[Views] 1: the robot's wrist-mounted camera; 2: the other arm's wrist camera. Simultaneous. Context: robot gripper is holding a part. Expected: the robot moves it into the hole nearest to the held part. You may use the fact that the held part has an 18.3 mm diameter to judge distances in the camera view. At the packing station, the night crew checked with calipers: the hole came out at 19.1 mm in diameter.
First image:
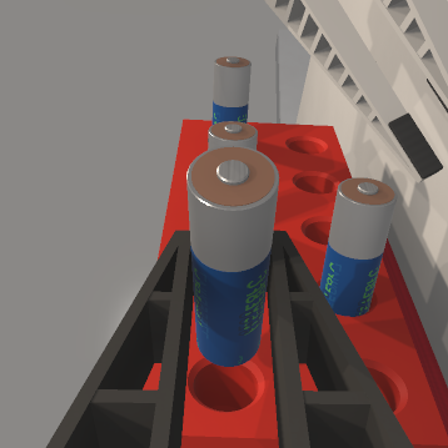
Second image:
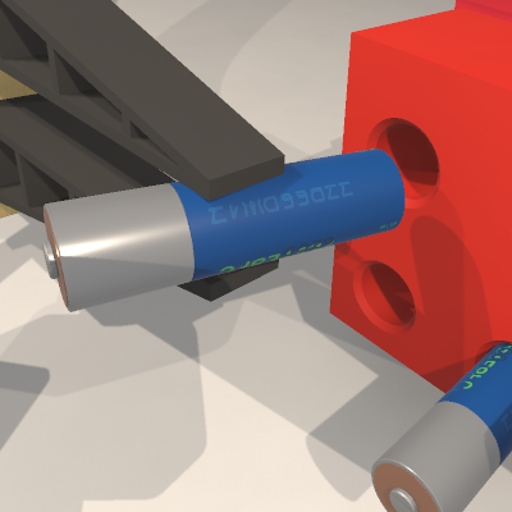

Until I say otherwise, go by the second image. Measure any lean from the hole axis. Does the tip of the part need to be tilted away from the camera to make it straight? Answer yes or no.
yes
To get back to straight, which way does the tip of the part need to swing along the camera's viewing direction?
Away from the camera
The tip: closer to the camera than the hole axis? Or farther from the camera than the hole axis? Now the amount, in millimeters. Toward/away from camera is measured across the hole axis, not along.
3.4 mm closer
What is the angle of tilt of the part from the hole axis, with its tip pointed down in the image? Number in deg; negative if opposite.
12
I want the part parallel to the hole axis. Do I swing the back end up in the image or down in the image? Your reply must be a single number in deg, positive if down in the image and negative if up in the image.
12
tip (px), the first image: (228, 338)
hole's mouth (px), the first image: (226, 381)
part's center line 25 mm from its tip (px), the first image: (229, 289)
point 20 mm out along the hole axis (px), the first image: (229, 331)
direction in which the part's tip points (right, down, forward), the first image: [-0.01, 0.63, 0.78]
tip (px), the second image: (382, 189)
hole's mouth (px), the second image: (401, 164)
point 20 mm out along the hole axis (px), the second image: (344, 191)
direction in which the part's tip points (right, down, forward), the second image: [0.83, -0.20, 0.52]
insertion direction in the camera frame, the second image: [0.65, -0.36, 0.67]
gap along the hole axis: 12.8 mm
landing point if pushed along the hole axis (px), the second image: (417, 171)
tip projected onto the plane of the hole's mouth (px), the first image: (226, 369)
